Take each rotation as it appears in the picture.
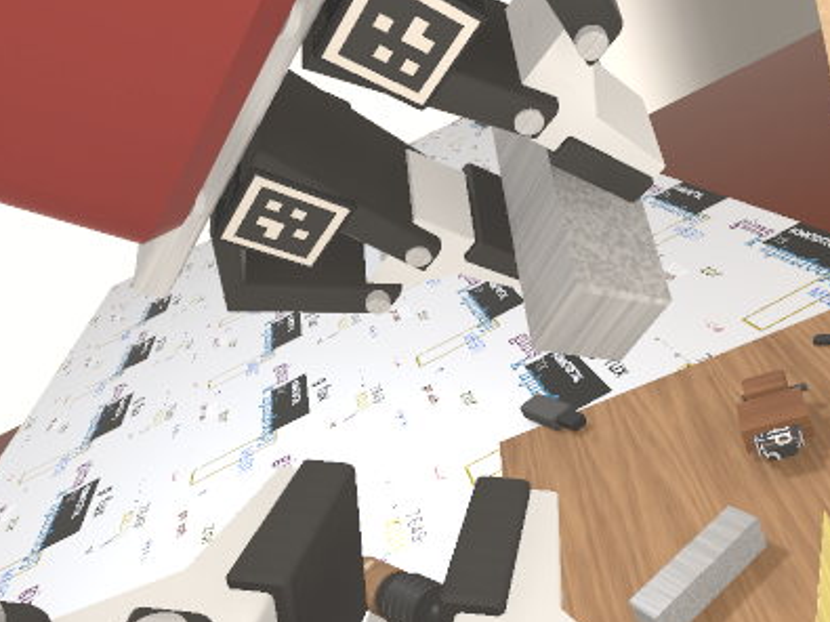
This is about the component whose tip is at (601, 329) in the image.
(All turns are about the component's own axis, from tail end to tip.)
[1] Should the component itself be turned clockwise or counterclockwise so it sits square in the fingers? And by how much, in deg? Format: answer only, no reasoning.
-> clockwise, 12.5°
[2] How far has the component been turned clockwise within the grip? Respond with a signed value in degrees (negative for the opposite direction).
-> -12.5
